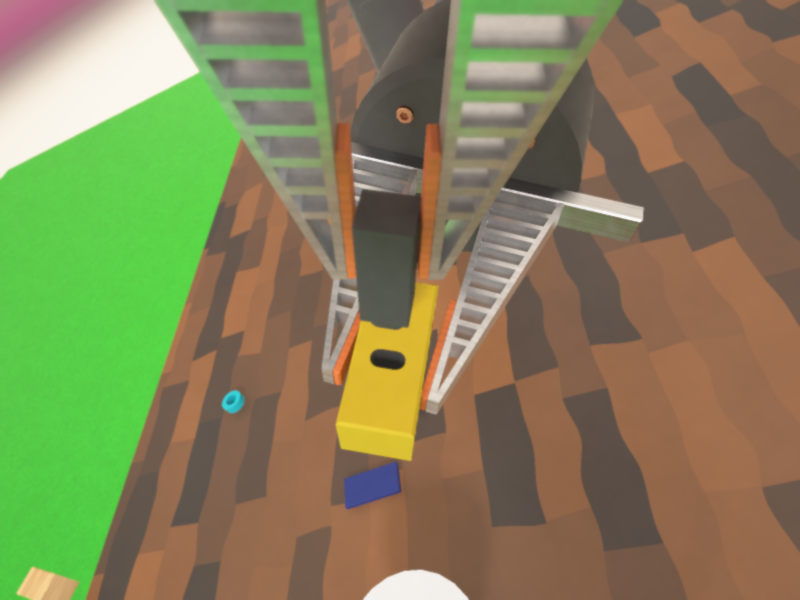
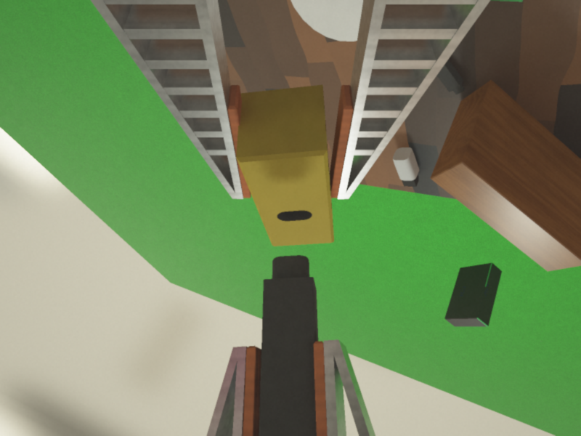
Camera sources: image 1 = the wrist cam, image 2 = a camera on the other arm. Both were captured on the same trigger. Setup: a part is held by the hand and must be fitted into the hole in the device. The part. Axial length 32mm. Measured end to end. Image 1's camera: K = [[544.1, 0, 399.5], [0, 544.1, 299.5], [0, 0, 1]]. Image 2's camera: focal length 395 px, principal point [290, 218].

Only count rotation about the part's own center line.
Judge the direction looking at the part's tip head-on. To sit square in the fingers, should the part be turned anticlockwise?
no
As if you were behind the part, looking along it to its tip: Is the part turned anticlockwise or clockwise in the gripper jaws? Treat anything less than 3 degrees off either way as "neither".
clockwise
